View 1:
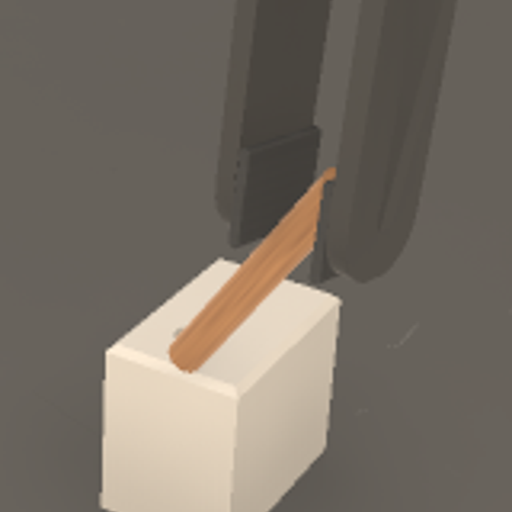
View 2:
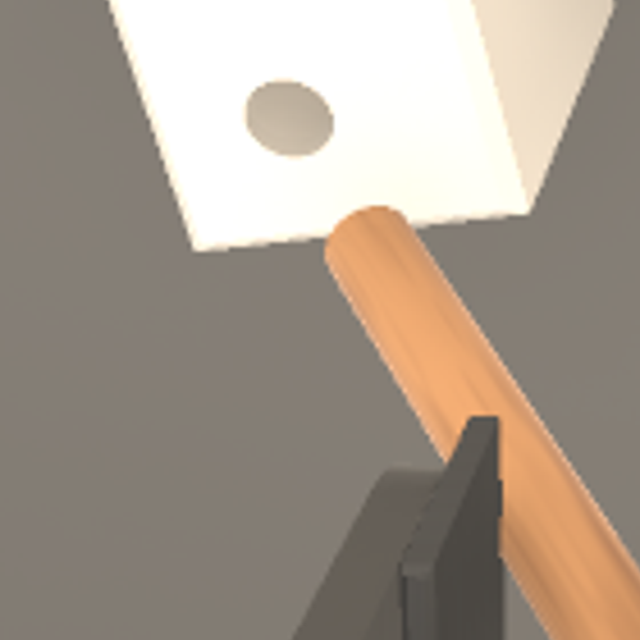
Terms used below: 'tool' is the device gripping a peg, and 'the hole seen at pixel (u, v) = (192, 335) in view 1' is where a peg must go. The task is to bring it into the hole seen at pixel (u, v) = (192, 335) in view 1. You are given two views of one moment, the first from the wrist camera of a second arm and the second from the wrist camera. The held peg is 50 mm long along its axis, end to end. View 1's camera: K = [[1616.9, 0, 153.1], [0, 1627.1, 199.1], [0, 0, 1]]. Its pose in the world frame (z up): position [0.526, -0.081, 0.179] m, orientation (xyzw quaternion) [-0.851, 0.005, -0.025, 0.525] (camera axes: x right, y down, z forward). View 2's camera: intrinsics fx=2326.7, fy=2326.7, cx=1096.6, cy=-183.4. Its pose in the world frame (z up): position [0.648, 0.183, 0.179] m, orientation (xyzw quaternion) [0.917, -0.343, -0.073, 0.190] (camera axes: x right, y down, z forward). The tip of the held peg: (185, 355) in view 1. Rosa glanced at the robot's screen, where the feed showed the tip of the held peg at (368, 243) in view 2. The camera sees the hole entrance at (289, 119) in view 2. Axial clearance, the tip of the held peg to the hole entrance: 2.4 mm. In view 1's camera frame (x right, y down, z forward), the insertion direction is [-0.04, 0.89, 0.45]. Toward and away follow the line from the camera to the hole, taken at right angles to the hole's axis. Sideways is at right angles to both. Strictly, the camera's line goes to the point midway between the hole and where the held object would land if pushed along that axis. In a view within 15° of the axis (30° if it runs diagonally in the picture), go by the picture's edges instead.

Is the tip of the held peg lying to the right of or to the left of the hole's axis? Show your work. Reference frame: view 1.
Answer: Tip at (185, 355), hole at (192, 335)
Gap along the axis ≈ 2.4 mm
Pushed straight in, it lands at (184, 368)
Its miss has a component of 6.1 px to the left
Scale that way ≈ 5.92 px/mm
Offset = 6.1 / 5.92 = 1.0 mm
=> left
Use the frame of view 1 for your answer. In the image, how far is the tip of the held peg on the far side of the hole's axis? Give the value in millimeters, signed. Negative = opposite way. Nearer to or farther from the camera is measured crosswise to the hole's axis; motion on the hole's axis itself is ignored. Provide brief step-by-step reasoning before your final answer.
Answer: View 1: tip at (185, 355), hole at (192, 335)
View 2: tip at (368, 243), hole at (289, 119)
Let g be the gap along the axis, d the offset away from view 1's camera, and s the offset to the right in view 1
s ≈ -1.0 mm
In view 1 it looks -3.3 mm out along the axis: 0.85 g + 0.52 d = -3.3
In view 2 it looks 9.4 mm across the axis (right is positive): -0.94 d + 0.34 s = 9.4
Solving: g = 2.5 mm, d = -10.4 mm
=> -10.4
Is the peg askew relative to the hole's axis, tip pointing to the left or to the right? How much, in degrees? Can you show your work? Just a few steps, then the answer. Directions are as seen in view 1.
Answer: Tip at (185, 355)
30 mm back along its center line: (273, 259)
If it were straight, that would be at (194, 192)
The difference has a component of 82.0 px to the right
At about 6.47 px/mm, that's 82.0 / 6.47 = 12.7 mm
Its rear end leans asin(12.7 / 30) = 25° that way, so its tip points to the left
=> 25 degrees left
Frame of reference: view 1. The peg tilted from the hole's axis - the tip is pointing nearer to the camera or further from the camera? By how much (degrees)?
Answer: 24 degrees further
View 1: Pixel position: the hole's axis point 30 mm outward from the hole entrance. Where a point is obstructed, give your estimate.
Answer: (201, 177)
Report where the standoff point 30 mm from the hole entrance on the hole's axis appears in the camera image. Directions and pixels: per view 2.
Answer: (129, 376)
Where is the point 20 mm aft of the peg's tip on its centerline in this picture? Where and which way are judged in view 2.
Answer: (465, 397)
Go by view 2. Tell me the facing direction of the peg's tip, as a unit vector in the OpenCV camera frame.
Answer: [-0.55, -0.37, 0.74]
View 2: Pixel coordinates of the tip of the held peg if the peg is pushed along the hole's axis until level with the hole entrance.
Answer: (377, 224)
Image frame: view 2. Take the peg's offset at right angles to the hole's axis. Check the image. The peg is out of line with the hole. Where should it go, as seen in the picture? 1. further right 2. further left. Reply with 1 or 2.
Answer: 2
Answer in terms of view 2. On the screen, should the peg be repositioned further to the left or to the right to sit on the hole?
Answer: It should be repositioned further to the left.
